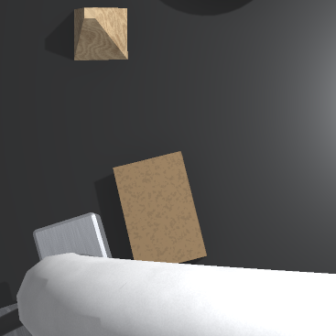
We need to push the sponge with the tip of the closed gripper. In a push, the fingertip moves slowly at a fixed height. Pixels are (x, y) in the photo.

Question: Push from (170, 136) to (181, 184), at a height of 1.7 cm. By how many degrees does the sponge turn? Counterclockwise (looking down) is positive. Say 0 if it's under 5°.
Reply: -18
